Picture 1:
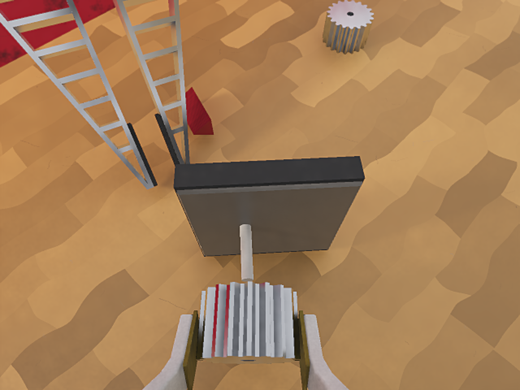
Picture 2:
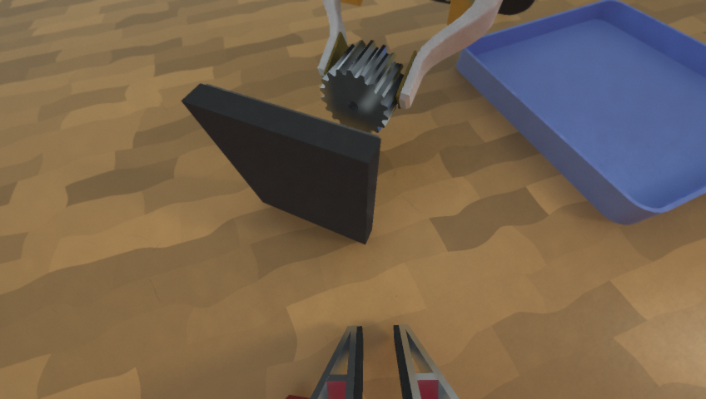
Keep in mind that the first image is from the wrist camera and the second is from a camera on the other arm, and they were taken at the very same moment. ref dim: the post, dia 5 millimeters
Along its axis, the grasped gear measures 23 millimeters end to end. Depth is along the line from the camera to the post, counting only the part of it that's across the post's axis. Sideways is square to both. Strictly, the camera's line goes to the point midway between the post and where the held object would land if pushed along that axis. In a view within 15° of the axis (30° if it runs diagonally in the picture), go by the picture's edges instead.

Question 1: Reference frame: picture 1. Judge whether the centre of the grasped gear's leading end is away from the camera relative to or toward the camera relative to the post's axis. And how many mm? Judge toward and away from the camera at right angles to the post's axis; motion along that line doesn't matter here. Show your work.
Picture 1: leading end at (249, 294), post at (247, 280)
Picture 2: leading end at (352, 106), post at (348, 132)
Let g be the gap along the axis, d the offset away from picture 1's camera, and s the offset to the right in picture 1
s ≈ 0.5 mm
In picture 1 it looks 5.5 mm out along the axis: 0.97 g + 0.26 d = 5.5
In picture 2 it looks 11.7 mm out along the axis: 0.79 g - 0.55 d - 0.26 s = 11.7
Solving: g = 8.3 mm, d = -9.6 mm
Answer: 9.6 mm toward

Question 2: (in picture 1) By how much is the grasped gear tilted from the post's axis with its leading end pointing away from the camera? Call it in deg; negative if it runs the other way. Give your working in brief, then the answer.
If it were straight, the grasped gear would be seen about 77° from end-on
It's seen about 76° from end-on
Its tail end leans 77 - 76 = 1° toward the camera, so its leading end points away from the camera
Answer: 1

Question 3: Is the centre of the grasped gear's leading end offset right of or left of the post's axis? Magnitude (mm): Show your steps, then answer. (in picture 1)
Leading end at (249, 294), post at (247, 280)
Gap along the axis ≈ 8.3 mm
Pushed straight on, it lands at (248, 273)
Its miss has a component of 1.2 px right
Scale that way ≈ 2.46 px/mm
Offset = 1.2 / 2.46 = 0.5 mm
Answer: 0.5 mm right

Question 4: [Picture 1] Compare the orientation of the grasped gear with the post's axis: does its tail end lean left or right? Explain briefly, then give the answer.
Leading end at (249, 294)
20 mm back along its center line: (248, 351)
If it were straight, that would be at (251, 351)
The difference has a component of 3.2 px left
At about 2.82 px/mm, that's 3.2 / 2.82 = 1.1 mm
Its tail end leans asin(1.1 / 20) = 3° that way, so its leading end points right
Answer: Left

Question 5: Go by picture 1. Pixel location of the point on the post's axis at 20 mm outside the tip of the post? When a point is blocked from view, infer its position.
(249, 330)

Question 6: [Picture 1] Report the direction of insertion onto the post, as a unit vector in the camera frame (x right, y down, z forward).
[-0.06, -0.87, 0.48]

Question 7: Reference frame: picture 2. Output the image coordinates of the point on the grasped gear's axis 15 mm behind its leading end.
(366, 86)

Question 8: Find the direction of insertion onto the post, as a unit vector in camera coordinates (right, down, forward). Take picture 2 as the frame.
[-0.40, 0.82, -0.41]

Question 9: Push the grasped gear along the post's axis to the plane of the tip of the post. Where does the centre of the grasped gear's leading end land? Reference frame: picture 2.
(345, 117)

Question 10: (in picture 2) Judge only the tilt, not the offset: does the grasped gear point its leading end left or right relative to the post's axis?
Left
